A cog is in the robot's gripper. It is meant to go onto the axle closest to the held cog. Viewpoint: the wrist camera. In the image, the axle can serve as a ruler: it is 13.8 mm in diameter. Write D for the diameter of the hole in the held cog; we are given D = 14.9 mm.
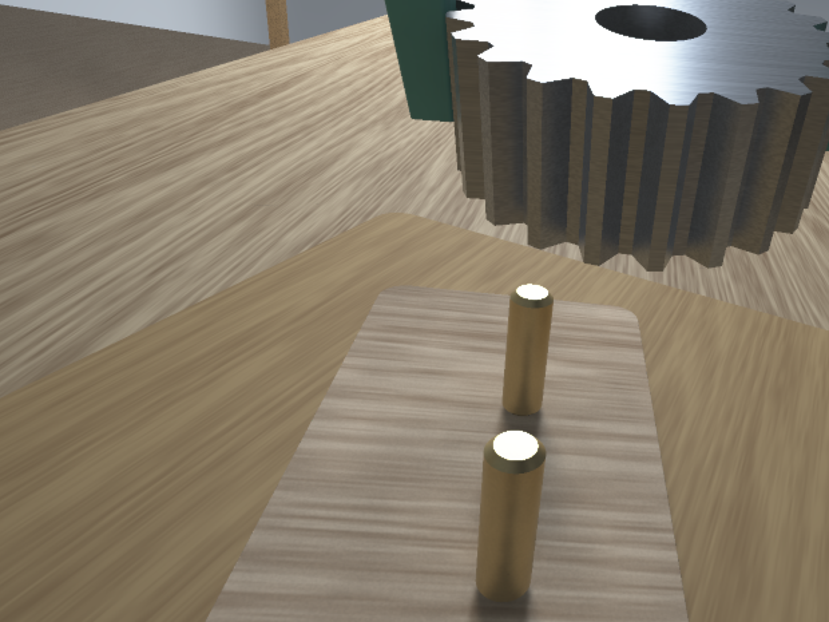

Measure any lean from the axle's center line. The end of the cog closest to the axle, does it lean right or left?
It leans right.
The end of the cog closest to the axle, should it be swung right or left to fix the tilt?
It should be swung left.
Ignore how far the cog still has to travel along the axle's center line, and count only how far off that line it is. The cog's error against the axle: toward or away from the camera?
Toward
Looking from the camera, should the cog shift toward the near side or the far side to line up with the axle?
Far side
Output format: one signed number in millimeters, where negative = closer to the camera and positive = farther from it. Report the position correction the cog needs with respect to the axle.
15.8
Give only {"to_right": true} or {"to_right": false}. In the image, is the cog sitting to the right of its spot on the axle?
{"to_right": true}
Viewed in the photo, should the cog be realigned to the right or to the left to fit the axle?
Left
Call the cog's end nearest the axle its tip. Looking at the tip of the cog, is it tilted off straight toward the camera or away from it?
Away
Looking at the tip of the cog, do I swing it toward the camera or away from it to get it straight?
Toward
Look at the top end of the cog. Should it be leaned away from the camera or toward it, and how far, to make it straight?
Away from the camera, 11 degrees
